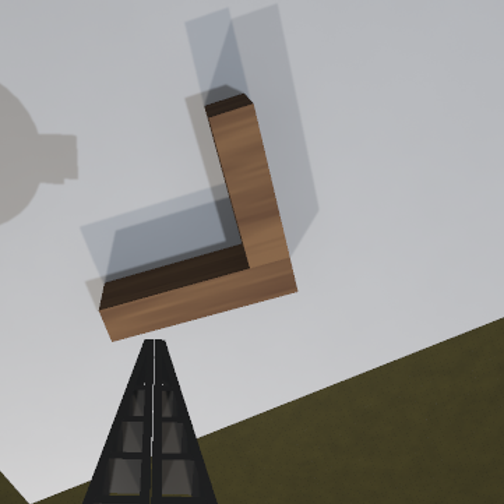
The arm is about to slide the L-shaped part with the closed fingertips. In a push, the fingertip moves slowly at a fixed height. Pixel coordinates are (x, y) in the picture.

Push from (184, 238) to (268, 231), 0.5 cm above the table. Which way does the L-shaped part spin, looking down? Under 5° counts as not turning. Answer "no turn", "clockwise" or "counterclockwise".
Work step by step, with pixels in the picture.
In the picture, it goes mostly right.
The center of mass is at (216, 243). Projected to the push's height, it's at (215, 236).
The push's line passes through the center of mass.
Pushing right, through the center of mass, slides it with almost no turn.
Answer: no turn
